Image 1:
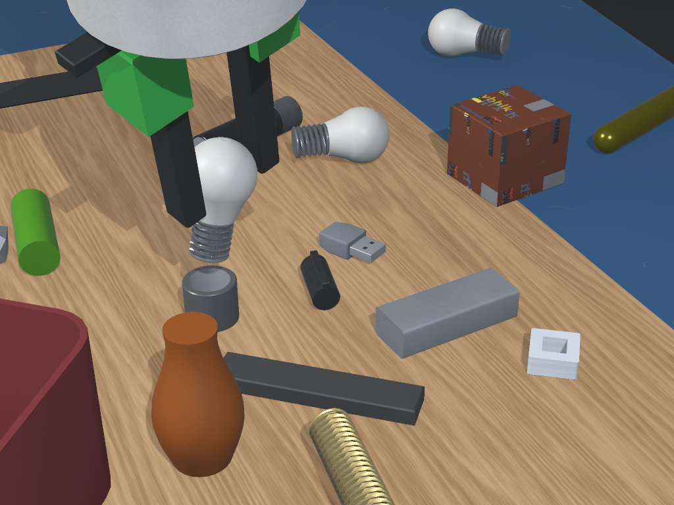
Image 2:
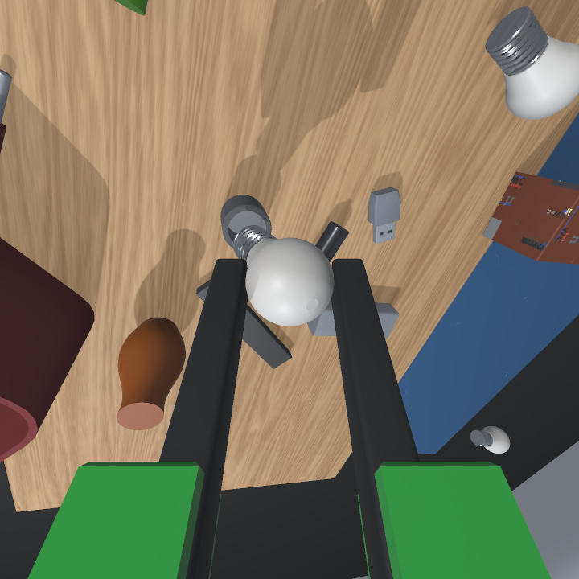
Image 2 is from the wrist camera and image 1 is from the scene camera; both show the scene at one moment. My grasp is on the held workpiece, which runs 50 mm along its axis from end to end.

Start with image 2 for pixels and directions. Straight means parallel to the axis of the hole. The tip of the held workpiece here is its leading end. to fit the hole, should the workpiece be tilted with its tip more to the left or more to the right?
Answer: right
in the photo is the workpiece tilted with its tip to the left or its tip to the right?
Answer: left
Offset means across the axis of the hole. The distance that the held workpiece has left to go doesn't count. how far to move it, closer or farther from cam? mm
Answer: closer, 1.2 mm
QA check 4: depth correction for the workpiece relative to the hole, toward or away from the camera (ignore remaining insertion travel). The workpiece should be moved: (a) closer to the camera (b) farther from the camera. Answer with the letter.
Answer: a
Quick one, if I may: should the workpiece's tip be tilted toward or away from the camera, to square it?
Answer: Away
